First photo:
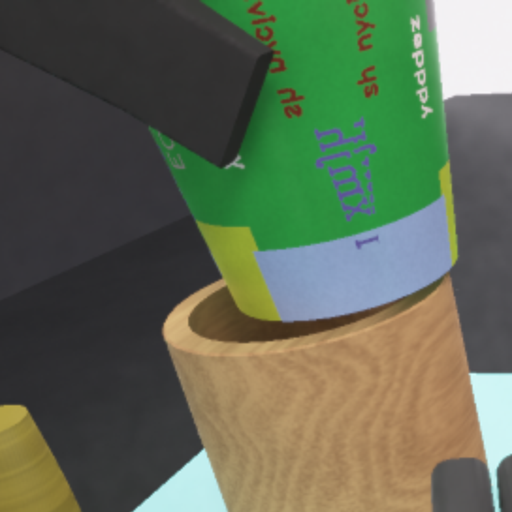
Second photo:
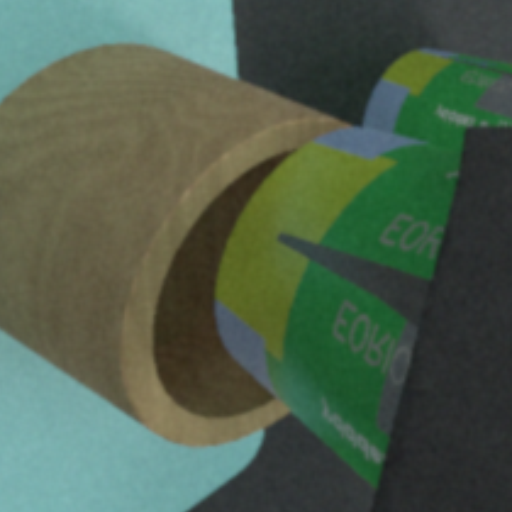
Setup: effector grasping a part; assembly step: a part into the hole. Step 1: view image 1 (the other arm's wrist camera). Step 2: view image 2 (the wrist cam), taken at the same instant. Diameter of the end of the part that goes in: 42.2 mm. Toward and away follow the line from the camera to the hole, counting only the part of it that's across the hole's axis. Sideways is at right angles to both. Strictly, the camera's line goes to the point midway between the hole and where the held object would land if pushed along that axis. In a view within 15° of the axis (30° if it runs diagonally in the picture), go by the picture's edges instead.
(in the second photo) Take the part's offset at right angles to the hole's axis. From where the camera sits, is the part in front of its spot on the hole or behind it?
behind
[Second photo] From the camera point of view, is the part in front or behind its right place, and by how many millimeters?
Behind, 3.7 mm
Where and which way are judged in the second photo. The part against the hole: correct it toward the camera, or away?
toward the camera
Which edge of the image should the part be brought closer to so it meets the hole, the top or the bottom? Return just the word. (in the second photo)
bottom
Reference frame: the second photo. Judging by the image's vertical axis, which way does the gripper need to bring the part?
Down
